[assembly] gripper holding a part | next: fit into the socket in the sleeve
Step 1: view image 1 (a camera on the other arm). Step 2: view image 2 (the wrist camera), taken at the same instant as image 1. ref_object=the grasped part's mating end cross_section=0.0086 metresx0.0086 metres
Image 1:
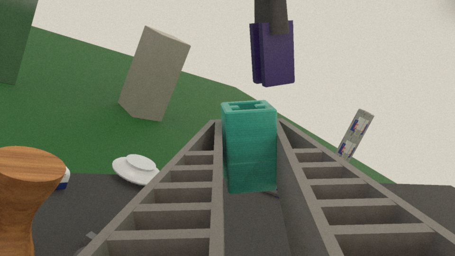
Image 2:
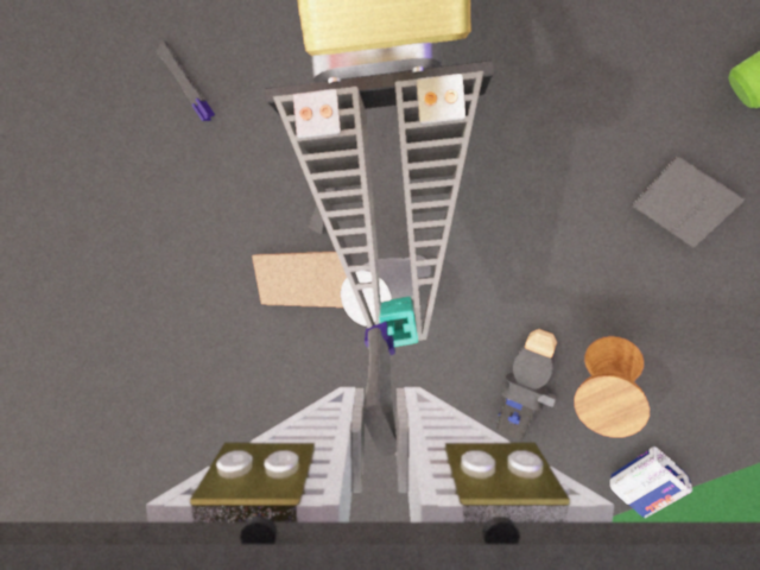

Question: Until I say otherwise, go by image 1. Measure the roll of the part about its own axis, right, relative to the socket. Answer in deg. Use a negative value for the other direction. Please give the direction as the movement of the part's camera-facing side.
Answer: 12
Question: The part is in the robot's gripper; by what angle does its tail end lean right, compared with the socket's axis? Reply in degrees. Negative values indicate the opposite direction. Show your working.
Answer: Tip at (273, 83)
10 mm back along its center line: (271, 46)
If it were straight, that would be at (273, 46)
The difference has a component of 1.7 px left
At about 3.75 px/mm, that's 1.7 / 3.75 = 0.5 mm
Its tail end leans asin(0.5 / 10) = 3° that way, so its tip points right
=> -3
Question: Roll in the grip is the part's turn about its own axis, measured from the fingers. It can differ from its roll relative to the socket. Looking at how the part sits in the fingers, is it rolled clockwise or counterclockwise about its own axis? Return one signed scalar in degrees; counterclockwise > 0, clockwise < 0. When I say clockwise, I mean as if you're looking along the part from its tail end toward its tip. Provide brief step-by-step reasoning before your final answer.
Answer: Across its tip, its midline runs from (259, 85) to (286, 80)
Square in the fingers, that would run from (258, 84) to (288, 81)
So it's rolled about 23° counterclockwise
=> 23
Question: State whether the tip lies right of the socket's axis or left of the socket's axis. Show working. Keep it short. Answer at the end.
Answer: Tip at (273, 83), socket at (247, 105)
Gap along the axis ≈ 6.4 mm
Pushed straight in, it lands at (273, 105)
Its miss has a component of 26.1 px right
Scale that way ≈ 3.54 px/mm
Offset = 26.1 / 3.54 = 7.4 mm
=> Right
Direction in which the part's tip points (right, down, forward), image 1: [0.09, 0.95, 0.30]
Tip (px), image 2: (380, 333)
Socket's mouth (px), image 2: (398, 329)
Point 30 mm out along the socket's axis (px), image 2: (398, 358)
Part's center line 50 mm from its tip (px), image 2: (380, 387)
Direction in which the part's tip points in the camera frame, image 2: [0.00, -0.20, 0.98]
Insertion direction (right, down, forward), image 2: [0.05, -0.24, 0.97]
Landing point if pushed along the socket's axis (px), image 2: (380, 328)
